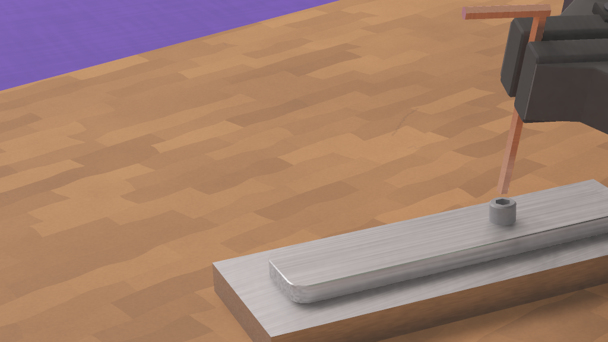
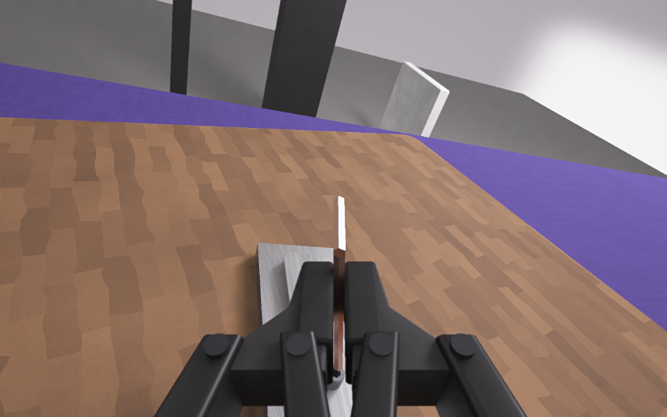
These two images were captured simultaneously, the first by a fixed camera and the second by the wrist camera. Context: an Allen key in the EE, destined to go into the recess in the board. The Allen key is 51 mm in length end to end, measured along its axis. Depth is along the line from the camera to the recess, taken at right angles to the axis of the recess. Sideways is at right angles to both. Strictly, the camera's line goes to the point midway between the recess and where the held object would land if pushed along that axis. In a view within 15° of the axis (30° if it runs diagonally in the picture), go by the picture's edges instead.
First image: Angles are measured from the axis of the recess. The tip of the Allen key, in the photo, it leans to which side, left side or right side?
left
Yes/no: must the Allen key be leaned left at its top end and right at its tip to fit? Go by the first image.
yes
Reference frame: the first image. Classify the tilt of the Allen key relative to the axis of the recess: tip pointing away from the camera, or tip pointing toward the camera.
Away
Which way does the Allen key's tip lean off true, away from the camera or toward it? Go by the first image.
Away
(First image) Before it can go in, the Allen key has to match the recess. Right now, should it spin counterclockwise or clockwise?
counterclockwise
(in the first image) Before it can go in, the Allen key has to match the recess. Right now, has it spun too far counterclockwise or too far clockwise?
clockwise
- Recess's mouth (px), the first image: (502, 201)
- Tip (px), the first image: (502, 191)
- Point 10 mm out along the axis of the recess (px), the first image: (503, 163)
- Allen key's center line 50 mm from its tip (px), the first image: (542, 9)
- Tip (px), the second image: (338, 366)
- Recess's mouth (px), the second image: (335, 372)
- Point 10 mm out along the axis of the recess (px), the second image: (344, 353)
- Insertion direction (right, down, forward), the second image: [-0.28, 0.80, 0.54]
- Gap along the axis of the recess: 2.8 mm
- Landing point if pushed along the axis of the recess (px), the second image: (335, 371)
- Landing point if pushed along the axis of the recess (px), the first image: (502, 201)
